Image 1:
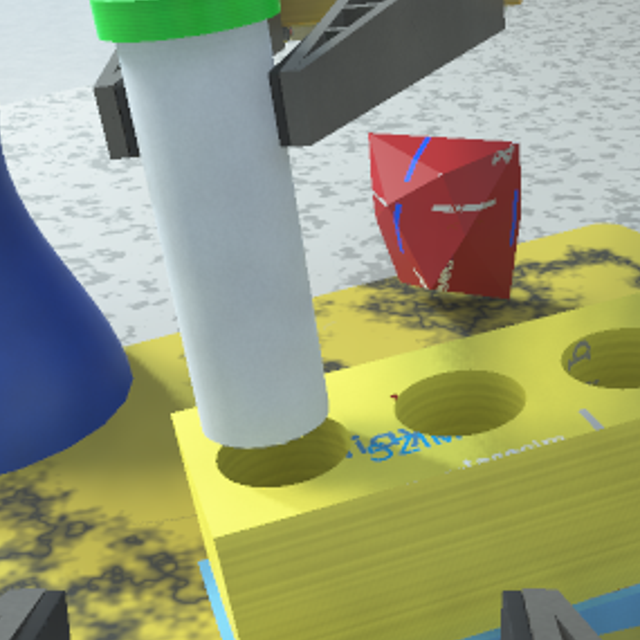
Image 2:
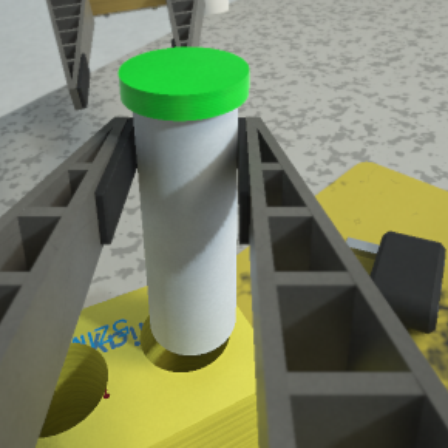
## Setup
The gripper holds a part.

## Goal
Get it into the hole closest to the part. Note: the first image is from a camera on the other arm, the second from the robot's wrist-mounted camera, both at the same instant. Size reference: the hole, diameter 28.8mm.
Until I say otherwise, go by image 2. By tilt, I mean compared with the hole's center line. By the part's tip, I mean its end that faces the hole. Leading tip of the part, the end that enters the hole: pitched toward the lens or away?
Away
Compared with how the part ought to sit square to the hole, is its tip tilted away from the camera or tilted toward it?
Away from the camera
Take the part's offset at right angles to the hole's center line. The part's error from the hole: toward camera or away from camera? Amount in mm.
Toward camera, 1 mm.
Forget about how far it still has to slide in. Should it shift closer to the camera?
No
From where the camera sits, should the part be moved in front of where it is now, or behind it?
behind
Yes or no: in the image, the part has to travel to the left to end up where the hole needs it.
Yes
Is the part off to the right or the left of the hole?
It's off to the right.
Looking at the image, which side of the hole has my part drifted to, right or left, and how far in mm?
Right, 3 mm
